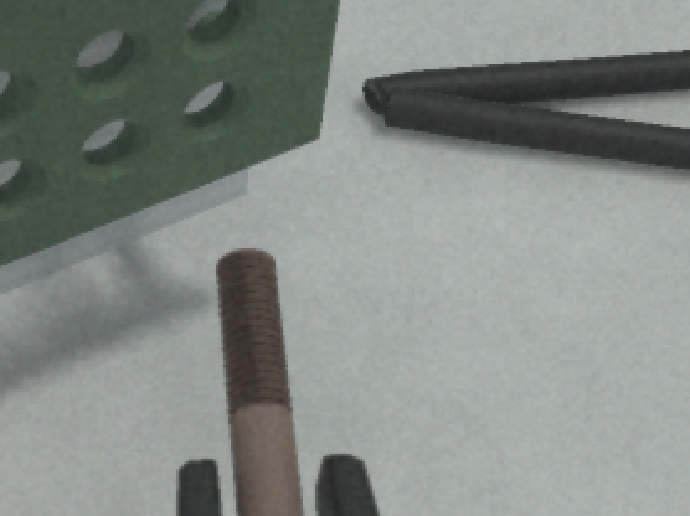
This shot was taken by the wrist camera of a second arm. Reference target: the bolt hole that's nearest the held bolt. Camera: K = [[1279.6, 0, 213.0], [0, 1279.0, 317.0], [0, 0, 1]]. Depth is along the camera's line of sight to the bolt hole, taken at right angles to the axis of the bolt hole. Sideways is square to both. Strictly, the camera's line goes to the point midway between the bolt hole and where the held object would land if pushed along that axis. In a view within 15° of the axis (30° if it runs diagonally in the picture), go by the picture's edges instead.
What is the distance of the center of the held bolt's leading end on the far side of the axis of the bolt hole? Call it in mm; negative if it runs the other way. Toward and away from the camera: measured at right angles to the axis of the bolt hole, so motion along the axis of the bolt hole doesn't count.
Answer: 2.0
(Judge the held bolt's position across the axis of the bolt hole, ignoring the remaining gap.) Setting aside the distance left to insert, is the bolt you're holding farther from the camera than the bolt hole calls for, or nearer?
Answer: Farther
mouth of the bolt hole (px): (111, 64)
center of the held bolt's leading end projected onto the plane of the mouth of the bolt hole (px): (112, 79)
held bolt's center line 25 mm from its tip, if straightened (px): (388, 462)
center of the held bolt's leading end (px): (245, 264)
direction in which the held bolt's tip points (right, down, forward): [-0.07, -0.84, 0.55]
